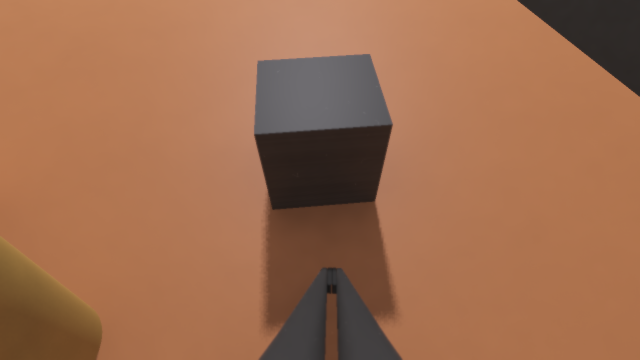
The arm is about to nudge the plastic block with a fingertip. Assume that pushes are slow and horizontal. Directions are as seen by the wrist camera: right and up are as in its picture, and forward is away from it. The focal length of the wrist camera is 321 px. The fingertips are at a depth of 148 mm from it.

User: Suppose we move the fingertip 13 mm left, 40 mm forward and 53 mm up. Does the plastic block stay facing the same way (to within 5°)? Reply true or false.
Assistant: false

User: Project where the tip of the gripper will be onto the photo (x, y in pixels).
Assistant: [306, 162]

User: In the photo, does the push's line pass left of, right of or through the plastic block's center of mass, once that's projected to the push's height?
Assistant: Left of it
